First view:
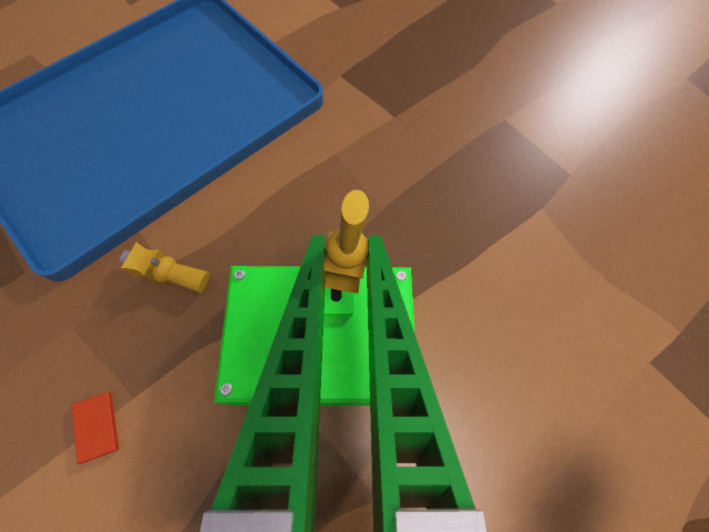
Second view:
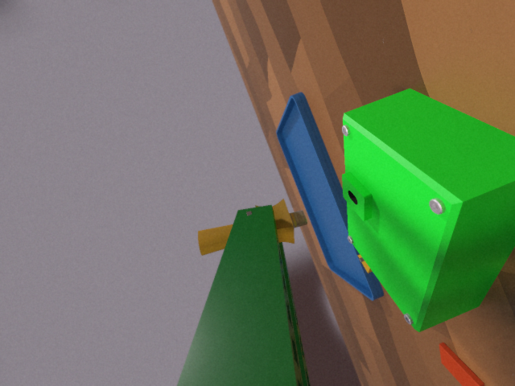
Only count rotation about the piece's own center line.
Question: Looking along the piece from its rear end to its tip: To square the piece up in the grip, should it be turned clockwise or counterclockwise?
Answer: Counterclockwise
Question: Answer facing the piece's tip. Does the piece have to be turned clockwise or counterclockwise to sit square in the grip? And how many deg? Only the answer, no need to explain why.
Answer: Clockwise, 9°
